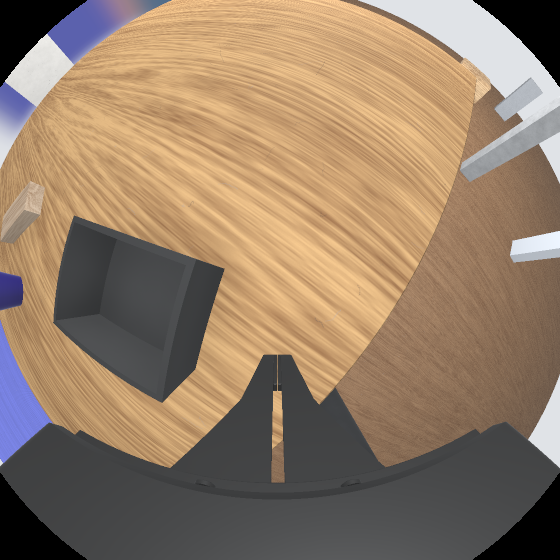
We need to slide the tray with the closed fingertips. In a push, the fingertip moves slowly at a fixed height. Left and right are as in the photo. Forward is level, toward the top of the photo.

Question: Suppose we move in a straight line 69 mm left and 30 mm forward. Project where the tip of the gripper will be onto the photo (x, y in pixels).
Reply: (176, 310)

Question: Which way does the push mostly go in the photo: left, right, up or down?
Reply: left

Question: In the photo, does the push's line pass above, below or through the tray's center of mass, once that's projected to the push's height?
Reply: Through it

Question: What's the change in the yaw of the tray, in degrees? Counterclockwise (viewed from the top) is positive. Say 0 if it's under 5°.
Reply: 0
